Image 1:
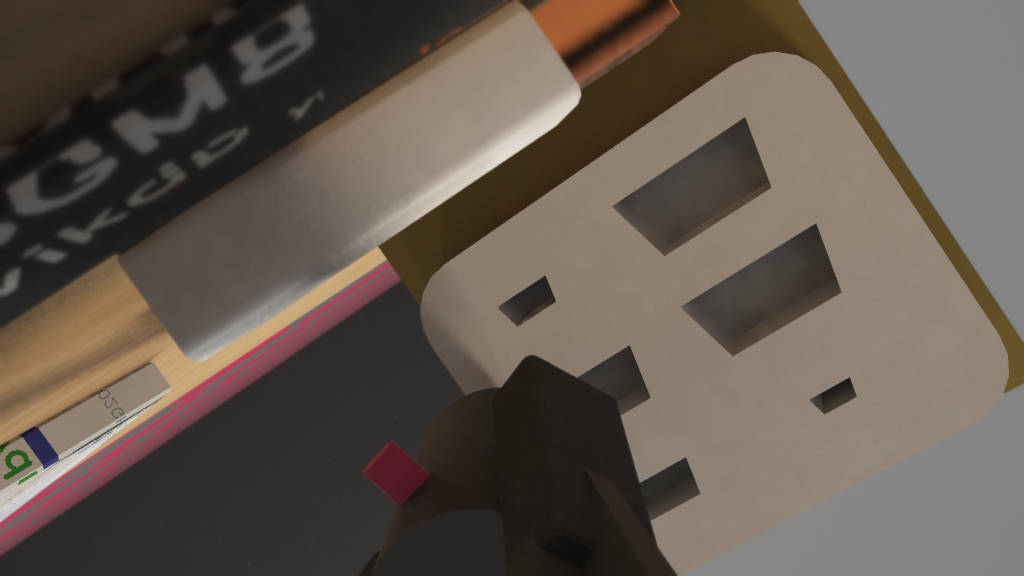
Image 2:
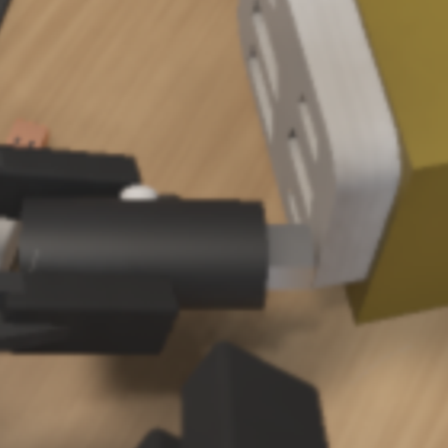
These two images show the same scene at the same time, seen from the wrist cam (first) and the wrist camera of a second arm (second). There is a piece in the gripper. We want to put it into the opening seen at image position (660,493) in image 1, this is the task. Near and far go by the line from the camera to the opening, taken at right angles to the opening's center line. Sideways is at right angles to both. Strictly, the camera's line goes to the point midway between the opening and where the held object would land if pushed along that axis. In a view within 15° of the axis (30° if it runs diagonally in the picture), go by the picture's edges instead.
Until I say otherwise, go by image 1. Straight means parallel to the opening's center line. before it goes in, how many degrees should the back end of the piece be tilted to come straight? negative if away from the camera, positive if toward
-7°
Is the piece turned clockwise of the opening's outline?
No.
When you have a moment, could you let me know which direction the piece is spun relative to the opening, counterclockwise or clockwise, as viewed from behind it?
Counterclockwise
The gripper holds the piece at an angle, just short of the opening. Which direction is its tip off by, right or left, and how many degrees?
Left, 9 degrees
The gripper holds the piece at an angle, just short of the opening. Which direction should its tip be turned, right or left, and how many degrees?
Right, 9 degrees
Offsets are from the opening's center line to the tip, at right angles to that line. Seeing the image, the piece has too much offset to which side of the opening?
The left
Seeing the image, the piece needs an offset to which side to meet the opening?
The right
